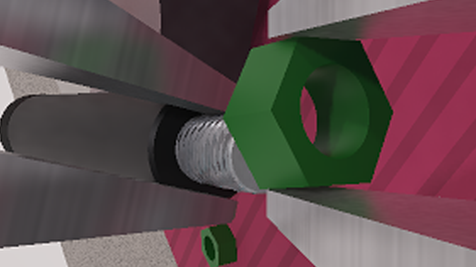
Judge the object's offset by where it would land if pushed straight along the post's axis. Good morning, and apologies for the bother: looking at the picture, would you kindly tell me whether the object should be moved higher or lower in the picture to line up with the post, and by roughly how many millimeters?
Lower, by 4.5 mm

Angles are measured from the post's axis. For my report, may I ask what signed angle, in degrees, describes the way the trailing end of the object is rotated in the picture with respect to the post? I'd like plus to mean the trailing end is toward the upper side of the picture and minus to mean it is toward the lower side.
+7.4°

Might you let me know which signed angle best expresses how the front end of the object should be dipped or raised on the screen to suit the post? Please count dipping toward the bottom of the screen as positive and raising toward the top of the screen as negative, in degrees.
-7.4°

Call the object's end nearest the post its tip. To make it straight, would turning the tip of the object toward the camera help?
No

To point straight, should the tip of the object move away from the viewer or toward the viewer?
away

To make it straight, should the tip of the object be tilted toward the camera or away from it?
The tip should be tilted 7.7° away from the camera.
